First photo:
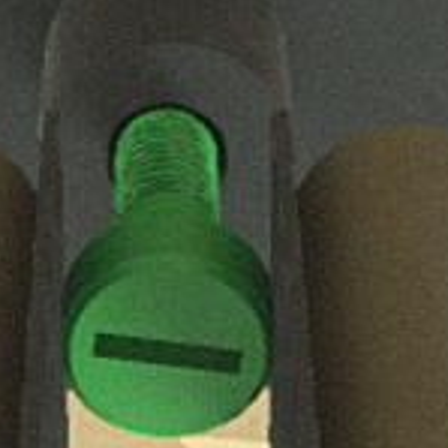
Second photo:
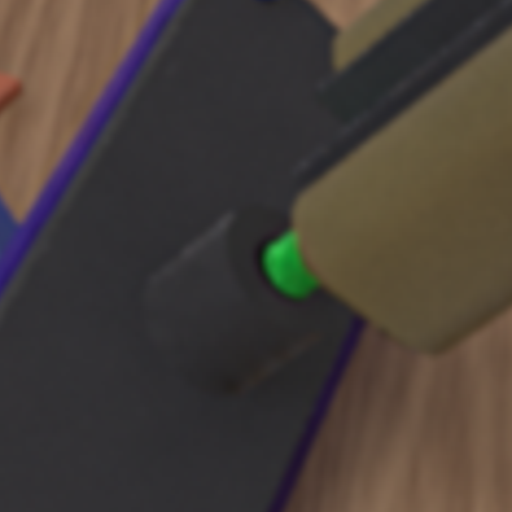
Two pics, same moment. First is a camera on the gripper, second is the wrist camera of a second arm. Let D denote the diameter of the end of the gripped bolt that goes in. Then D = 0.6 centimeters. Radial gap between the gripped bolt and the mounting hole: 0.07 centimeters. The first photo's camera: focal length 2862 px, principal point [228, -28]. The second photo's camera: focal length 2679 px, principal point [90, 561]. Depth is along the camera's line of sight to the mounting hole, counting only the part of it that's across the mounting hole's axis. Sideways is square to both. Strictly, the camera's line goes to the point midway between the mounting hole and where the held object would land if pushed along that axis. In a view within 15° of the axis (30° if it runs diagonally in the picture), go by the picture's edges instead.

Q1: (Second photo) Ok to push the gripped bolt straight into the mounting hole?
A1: Yes. It's lined up and straight, so slide it straight in.
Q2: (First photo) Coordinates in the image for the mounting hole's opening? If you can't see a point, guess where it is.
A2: [166, 159]
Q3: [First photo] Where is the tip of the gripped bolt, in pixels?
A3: [166, 151]
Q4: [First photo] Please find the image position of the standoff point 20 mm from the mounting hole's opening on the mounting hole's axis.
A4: [168, 338]
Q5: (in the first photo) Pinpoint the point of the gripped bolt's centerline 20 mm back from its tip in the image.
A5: [167, 330]
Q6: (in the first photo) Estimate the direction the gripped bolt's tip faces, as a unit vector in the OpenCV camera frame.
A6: [-0.02, -0.41, 0.91]
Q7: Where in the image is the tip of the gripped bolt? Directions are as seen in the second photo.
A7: [288, 271]
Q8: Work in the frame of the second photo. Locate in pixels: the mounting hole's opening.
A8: [283, 269]
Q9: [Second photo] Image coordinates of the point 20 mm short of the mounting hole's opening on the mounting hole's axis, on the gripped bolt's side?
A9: [418, 165]
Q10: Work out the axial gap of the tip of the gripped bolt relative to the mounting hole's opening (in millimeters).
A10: 0.2 mm
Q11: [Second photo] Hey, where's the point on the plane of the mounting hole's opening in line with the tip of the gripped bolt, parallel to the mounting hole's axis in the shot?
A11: [287, 272]
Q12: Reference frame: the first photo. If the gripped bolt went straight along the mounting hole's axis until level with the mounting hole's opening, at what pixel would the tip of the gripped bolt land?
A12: [166, 150]
